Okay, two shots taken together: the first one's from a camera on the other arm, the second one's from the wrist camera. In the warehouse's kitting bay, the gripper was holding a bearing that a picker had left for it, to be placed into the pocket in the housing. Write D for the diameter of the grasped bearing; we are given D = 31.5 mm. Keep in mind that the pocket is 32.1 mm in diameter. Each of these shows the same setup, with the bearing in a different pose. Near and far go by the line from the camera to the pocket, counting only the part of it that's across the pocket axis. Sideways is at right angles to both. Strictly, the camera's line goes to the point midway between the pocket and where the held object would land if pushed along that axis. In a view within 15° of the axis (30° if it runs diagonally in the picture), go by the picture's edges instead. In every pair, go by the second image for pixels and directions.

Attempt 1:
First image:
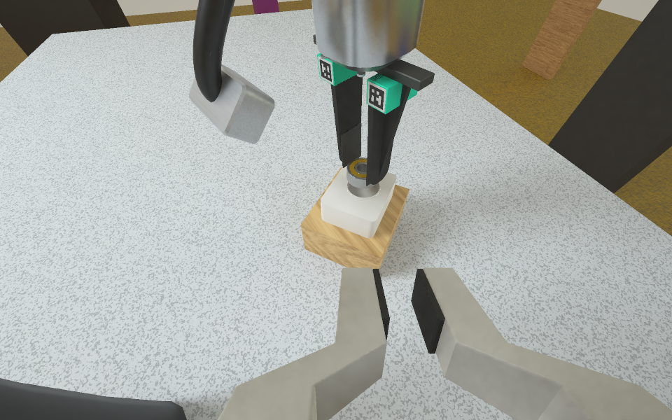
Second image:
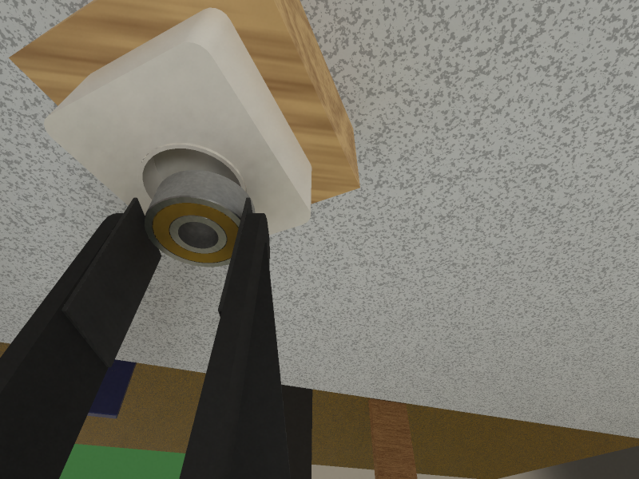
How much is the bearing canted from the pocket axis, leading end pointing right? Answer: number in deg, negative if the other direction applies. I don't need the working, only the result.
0
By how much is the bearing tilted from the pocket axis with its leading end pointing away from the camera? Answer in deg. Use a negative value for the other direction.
0
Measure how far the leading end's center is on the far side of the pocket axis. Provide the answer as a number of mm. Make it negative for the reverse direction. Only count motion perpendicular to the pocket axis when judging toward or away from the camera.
0.2
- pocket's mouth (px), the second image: (193, 189)
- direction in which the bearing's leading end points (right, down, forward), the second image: [0.00, -0.74, 0.67]

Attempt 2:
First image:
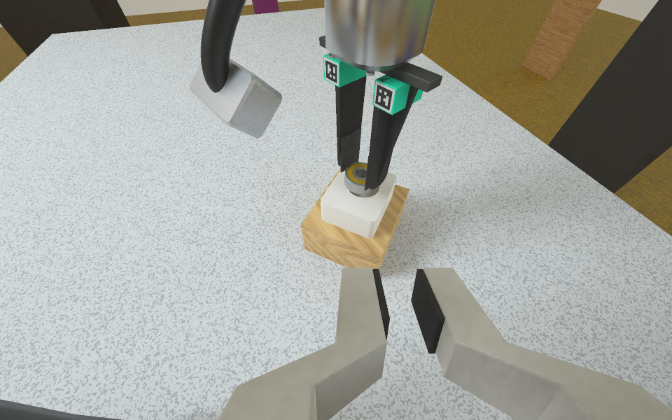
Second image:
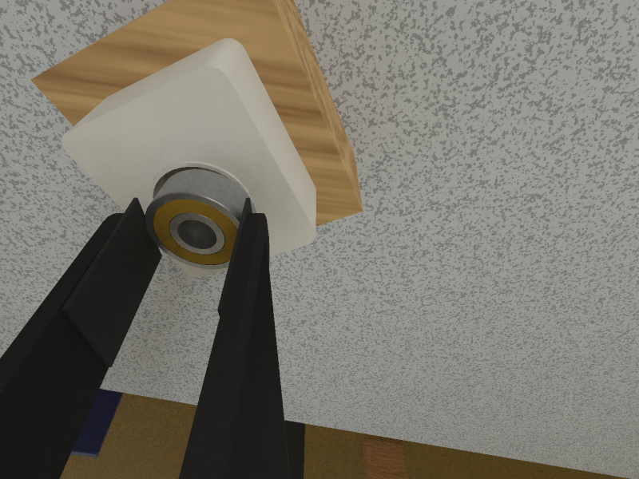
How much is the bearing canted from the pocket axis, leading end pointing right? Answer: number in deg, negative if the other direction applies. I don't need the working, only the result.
4
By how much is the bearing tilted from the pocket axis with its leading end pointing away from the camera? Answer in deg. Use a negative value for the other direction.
-3
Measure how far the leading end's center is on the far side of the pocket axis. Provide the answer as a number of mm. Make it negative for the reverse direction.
-3.4
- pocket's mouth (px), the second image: (202, 207)
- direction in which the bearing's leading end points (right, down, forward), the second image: [0.09, -0.68, 0.73]

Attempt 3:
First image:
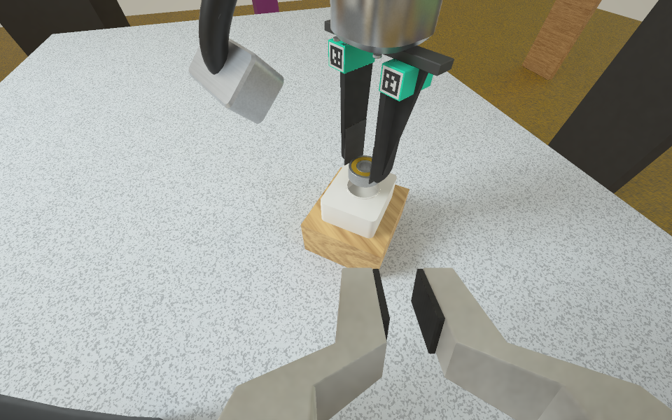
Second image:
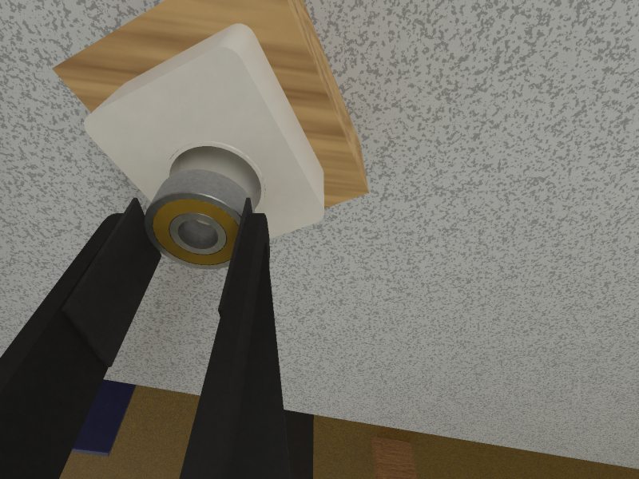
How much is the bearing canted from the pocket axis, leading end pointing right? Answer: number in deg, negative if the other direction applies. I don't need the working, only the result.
0
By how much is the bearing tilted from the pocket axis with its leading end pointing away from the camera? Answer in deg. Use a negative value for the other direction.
0
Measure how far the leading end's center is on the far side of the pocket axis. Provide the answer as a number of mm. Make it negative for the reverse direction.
0.0
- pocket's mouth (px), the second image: (216, 187)
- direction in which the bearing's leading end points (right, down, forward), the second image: [0.00, -0.68, 0.74]
